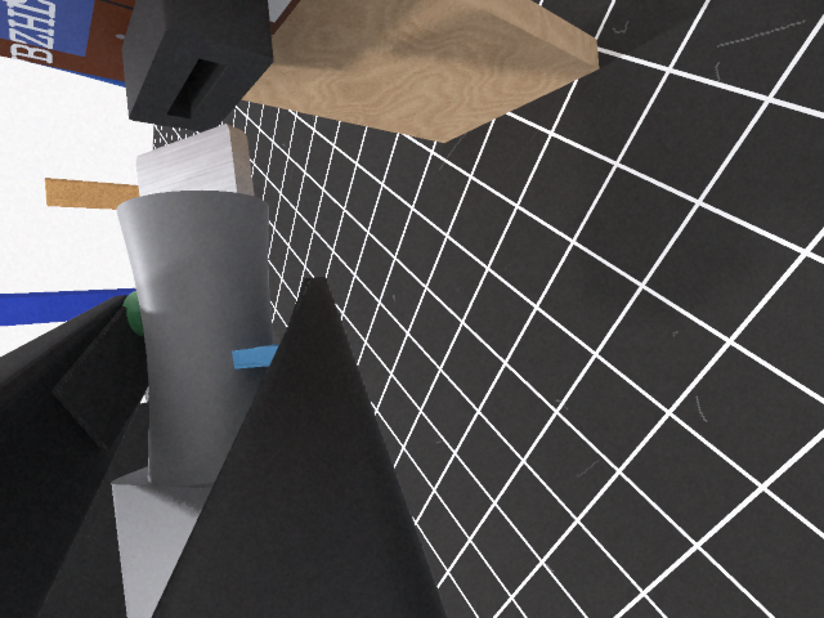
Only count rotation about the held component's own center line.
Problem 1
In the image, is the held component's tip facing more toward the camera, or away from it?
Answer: Away

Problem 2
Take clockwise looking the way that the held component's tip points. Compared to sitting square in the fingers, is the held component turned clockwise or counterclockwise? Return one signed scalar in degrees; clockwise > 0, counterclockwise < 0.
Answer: -19

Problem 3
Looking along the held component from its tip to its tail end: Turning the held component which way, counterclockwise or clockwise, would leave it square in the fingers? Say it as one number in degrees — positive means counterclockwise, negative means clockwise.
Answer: +19
